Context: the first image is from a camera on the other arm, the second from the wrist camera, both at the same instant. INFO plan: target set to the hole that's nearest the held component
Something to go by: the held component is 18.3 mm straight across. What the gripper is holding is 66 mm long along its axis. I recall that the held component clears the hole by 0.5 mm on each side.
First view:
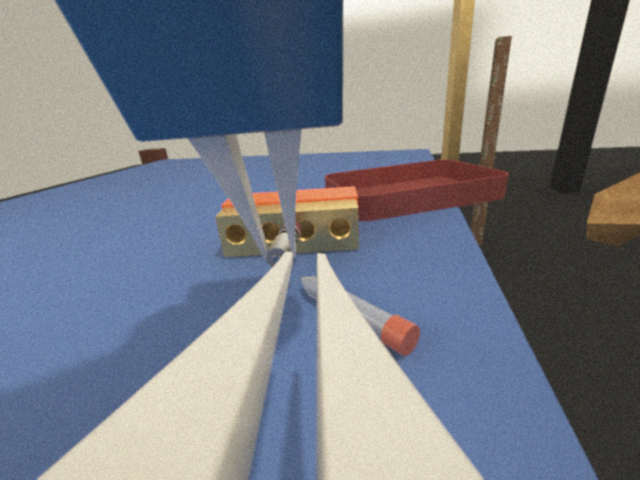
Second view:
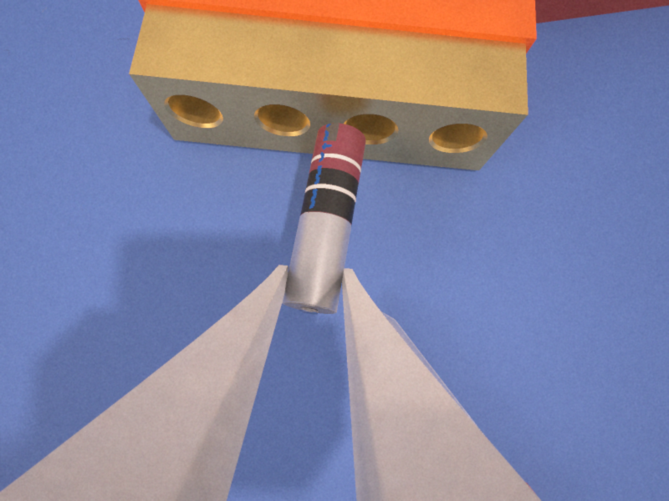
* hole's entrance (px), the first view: (304, 230)
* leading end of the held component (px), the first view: (292, 228)
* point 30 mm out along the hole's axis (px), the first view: (302, 242)
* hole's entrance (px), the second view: (370, 130)
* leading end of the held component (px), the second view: (341, 137)
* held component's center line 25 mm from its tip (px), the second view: (330, 198)
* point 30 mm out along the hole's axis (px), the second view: (364, 201)
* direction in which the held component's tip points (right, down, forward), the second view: [0.17, -0.95, 0.27]
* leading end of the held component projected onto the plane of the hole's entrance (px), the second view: (343, 120)
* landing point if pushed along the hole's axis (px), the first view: (293, 226)

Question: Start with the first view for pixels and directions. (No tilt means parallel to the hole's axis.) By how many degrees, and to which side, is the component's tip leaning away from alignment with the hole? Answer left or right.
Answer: 5 degrees, right

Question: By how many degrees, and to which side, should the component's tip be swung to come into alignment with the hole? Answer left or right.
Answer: 5 degrees, left

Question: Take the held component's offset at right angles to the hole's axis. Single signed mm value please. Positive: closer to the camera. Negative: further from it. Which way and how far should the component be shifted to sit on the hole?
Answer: -1.6

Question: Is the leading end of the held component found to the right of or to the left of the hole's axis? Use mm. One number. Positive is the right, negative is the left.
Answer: -11.7

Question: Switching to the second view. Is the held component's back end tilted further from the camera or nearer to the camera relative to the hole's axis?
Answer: nearer
